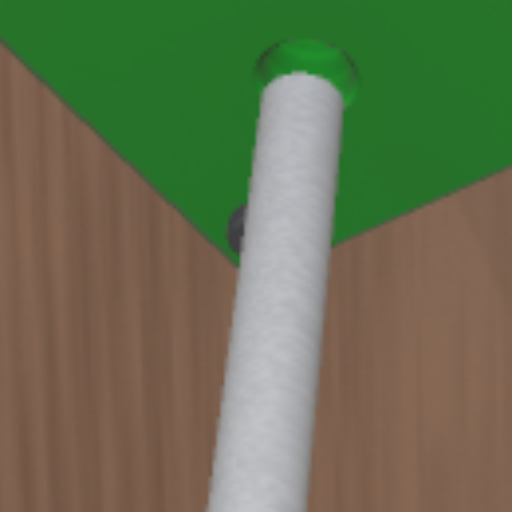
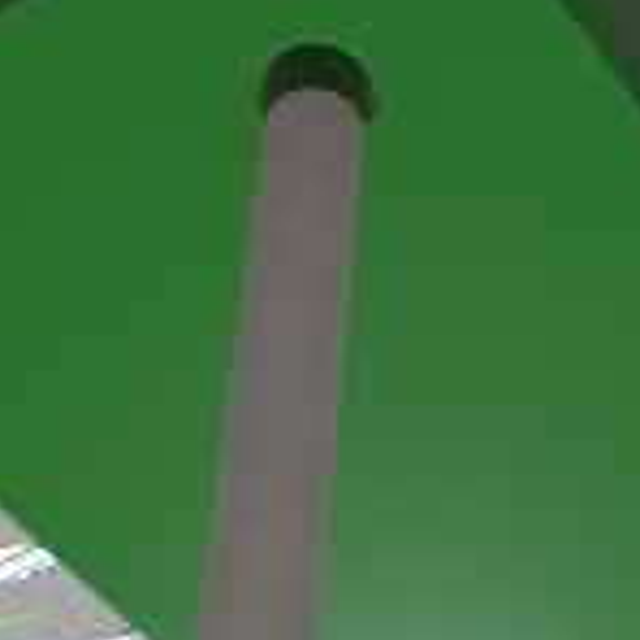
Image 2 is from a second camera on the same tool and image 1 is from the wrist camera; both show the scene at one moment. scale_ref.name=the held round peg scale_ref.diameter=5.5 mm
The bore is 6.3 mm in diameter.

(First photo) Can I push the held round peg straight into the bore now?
Yes. It's lined up and straight, so guide it straight in.
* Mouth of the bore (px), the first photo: (306, 79)
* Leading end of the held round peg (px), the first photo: (302, 101)
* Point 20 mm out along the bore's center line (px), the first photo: (282, 298)
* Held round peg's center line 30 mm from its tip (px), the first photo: (263, 457)
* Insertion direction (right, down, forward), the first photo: [0.01, -0.75, 0.66]
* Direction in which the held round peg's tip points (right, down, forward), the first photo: [0.01, -0.75, 0.66]
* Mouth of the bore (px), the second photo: (316, 92)
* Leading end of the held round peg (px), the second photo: (314, 124)
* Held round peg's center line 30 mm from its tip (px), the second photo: (272, 506)
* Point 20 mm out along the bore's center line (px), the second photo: (290, 325)
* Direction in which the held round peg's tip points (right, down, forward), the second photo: [0.00, -0.68, 0.73]
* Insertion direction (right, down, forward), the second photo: [0.00, -0.68, 0.73]
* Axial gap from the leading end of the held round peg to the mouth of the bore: 3 mm
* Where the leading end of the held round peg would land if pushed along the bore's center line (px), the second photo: (317, 97)
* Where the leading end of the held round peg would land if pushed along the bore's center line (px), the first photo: (305, 75)
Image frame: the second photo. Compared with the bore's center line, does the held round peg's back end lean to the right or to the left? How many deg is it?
0.0°
